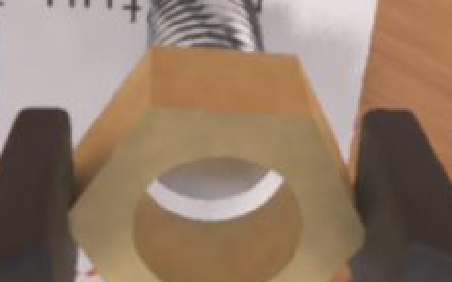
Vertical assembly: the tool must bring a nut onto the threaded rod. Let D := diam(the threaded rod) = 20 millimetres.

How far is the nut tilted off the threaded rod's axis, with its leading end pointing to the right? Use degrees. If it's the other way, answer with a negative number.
0
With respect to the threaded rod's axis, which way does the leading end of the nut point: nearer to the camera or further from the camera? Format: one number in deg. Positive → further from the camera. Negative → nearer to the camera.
5
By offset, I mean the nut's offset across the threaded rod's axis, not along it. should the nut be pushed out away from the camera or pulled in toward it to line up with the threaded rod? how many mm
pushed out away from the camera, 3.9 mm
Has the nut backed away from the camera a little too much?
No
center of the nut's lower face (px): (212, 156)
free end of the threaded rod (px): (211, 149)
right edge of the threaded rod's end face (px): (274, 146)
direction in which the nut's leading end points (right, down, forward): [0.00, -0.55, 0.83]
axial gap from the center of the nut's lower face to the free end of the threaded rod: 7.1 mm
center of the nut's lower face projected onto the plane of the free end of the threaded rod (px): (210, 127)
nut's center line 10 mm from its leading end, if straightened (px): (215, 203)
